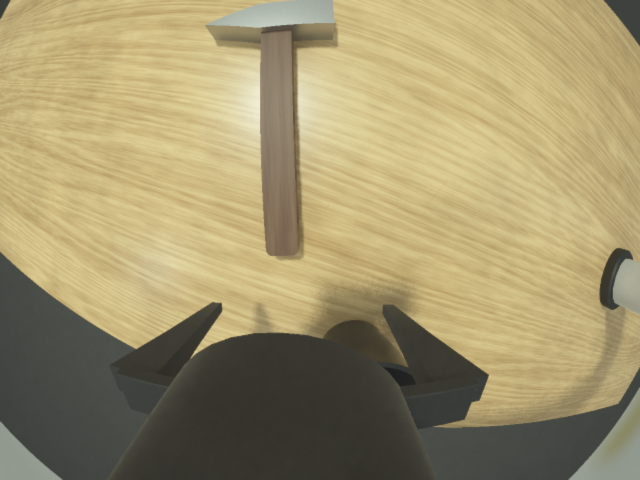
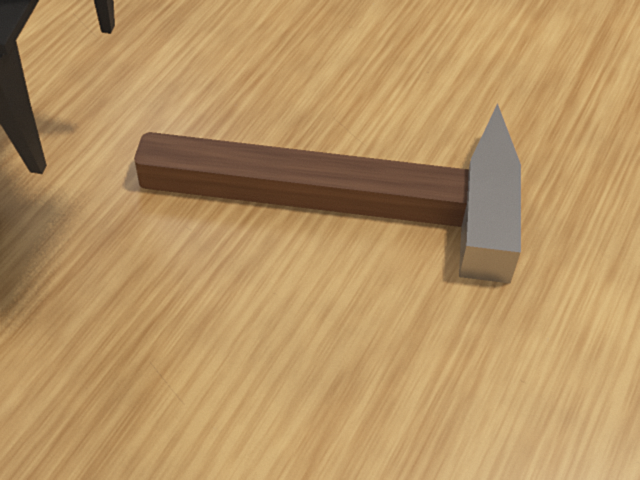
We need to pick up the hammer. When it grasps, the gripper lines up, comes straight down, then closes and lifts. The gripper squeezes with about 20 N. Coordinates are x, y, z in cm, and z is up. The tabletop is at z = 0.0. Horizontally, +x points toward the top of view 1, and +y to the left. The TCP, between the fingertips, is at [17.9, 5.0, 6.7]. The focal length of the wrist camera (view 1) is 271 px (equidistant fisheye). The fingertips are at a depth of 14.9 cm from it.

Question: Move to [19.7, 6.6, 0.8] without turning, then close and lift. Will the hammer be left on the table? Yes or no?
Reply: Yes

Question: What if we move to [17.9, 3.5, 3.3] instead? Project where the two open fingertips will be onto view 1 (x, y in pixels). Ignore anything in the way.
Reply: [257, 287] and [391, 287]

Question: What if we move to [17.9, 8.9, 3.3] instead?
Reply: [188, 285] and [315, 289]

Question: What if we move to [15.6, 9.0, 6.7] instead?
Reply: [171, 334] and [313, 344]

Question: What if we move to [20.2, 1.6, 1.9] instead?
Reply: [287, 250] and [413, 251]

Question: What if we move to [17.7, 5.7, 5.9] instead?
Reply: [216, 302] and [367, 305]

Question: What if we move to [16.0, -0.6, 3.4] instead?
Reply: [317, 313] and [440, 308]

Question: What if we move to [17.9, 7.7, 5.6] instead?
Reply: [189, 297] and [335, 302]

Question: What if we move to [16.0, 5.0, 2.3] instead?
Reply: [243, 305] and [367, 307]
